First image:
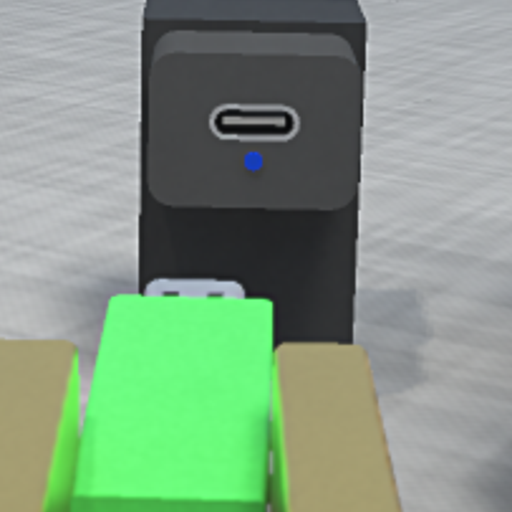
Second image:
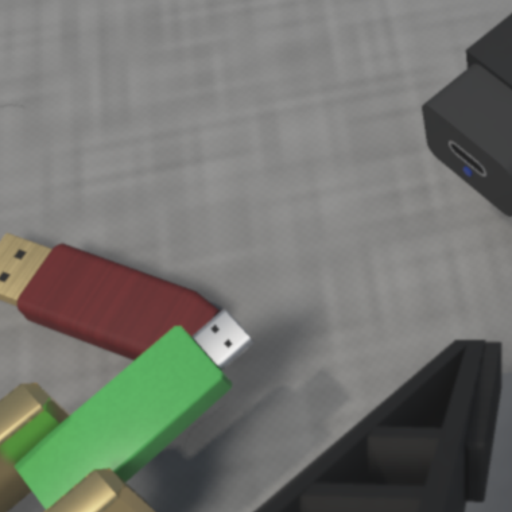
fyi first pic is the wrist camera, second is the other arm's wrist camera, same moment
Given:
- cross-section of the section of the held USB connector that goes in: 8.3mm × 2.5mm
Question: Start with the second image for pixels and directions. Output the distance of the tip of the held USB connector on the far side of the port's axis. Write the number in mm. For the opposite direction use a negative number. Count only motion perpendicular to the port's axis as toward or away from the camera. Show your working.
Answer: The second image: tip at (240, 325), port at (467, 158)
The first image: tip at (194, 292), port at (254, 122)
Let g be the gap along the axis, d the offset away from the second image's camera, and s the offset downward in the second image
s ≈ -3.6 mm
In the second image it looks 46.8 mm out along the axis: 0.94 g + 0.35 d = 46.8
In the first image it looks 13.7 mm out along the axis: 0.23 g + 0.82 d + 0.53 s = 13.7
Solving: g = 47.7 mm, d = 5.7 mm
Final answer: 5.7
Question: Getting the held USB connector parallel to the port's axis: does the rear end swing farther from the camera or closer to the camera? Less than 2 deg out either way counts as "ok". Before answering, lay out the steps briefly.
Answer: If it were straight, the held USB connector would be seen about 84° from end-on
It's seen about 90° from end-on
Its rear end leans 90 - 84 = 6° farther from the camera, so its tip points closer to the camera
Final answer: Closer
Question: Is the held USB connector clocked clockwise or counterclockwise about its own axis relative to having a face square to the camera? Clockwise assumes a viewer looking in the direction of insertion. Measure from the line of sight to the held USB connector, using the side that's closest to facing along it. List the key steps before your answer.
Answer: Across its tip, its midline runs from (225, 309) to (254, 341)
Square to the camera, that would run from (223, 306) to (256, 343)
So it's rolled about 28° counterclockwise
Final answer: Counterclockwise
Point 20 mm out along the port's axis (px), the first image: (258, 169)
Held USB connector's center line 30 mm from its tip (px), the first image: (175, 469)
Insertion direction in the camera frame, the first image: [0.02, -0.26, 0.97]
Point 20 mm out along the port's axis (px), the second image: (385, 229)
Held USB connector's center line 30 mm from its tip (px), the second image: (89, 456)
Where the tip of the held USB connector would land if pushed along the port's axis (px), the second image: (446, 150)
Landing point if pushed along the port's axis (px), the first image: (200, 153)
